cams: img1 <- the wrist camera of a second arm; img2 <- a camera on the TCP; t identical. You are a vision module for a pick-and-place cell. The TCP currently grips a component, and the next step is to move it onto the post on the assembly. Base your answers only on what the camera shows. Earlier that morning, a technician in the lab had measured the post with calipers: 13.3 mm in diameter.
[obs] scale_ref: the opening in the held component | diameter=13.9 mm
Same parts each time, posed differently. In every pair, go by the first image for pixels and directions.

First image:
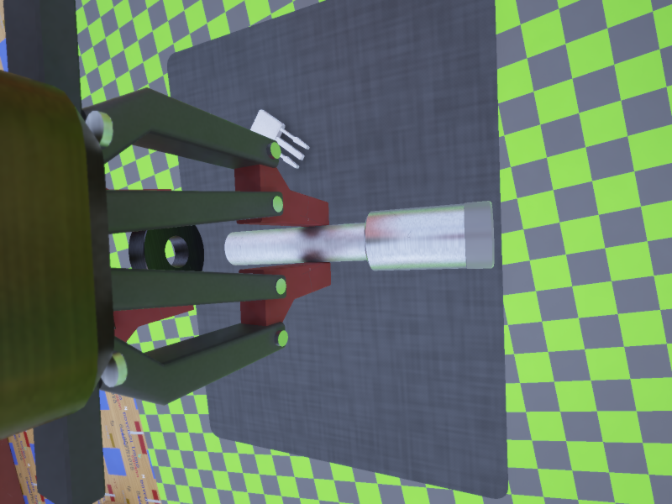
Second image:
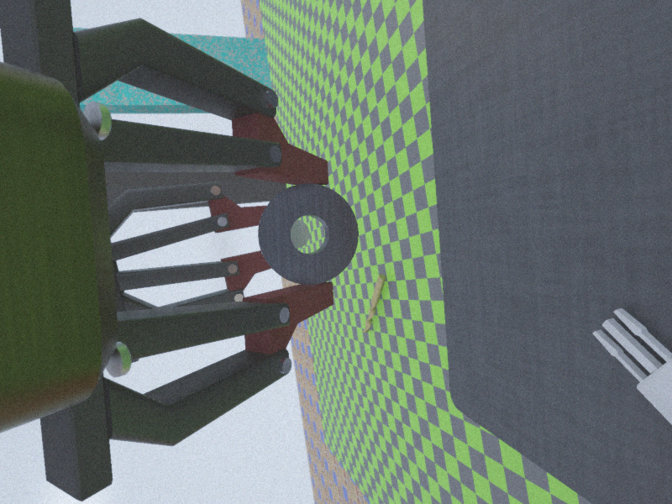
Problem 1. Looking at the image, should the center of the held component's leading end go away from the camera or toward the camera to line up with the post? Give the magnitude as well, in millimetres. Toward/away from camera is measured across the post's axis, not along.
Away, 0.3 mm

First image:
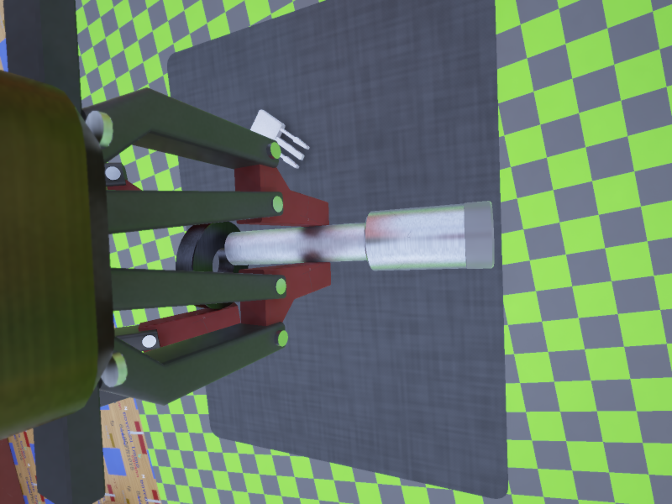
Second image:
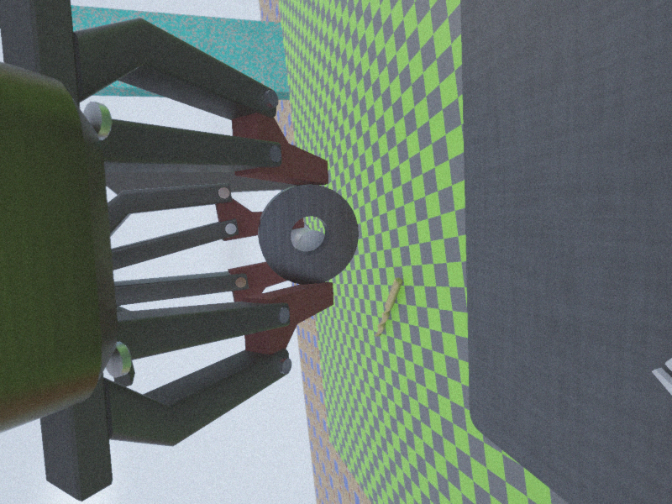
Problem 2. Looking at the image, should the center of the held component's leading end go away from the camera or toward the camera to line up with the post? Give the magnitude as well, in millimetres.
Away, 2.5 mm

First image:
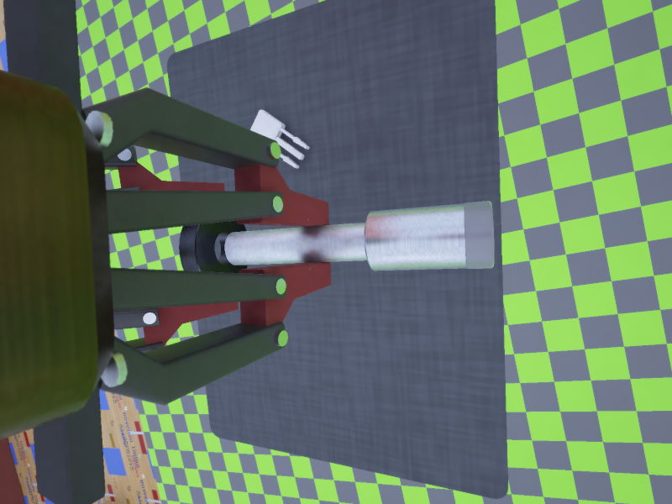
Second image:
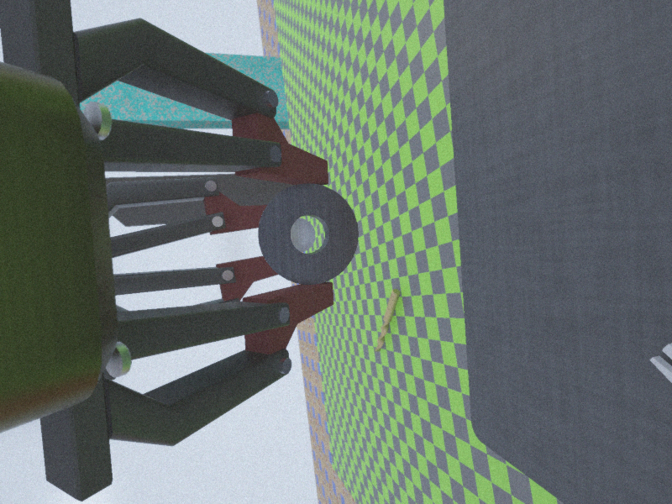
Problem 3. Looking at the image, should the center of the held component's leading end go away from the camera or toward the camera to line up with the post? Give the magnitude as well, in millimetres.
Toward, 2.2 mm

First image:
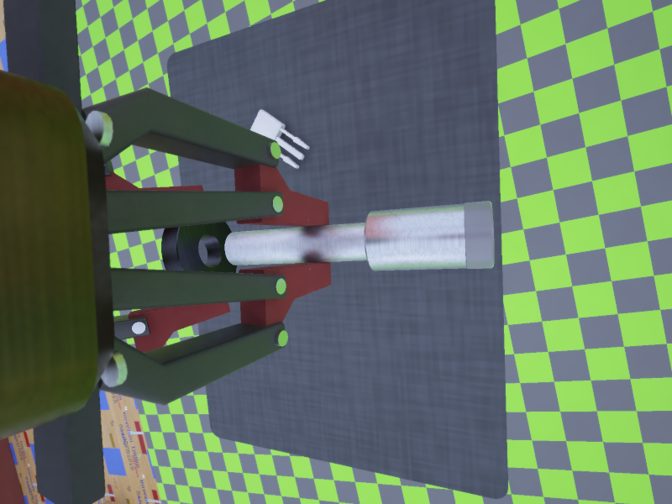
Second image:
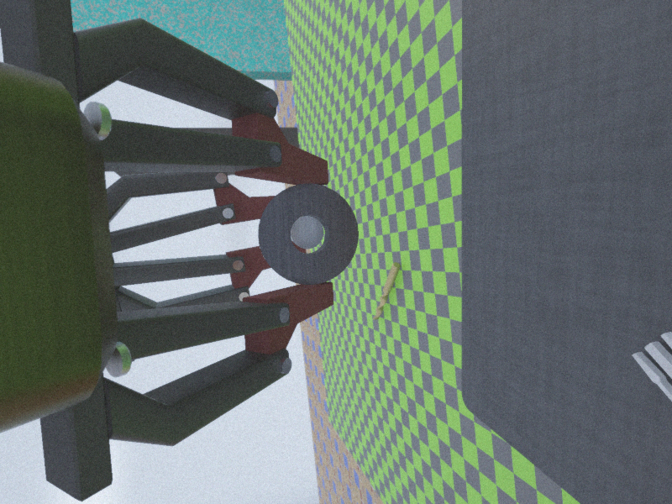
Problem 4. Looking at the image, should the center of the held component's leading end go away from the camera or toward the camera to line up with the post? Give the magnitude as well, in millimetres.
Away, 2.0 mm
